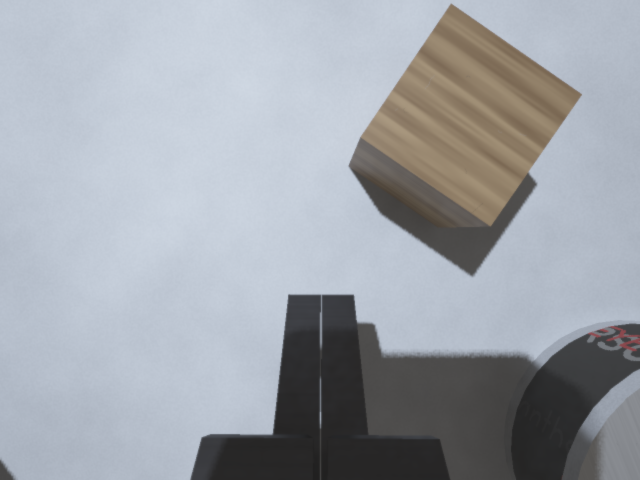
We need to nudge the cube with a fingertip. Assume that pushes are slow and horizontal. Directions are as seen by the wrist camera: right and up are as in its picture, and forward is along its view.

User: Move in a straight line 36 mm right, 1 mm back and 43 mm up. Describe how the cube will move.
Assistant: It slides, and turns counterclockwise by about 25° (seen from above).
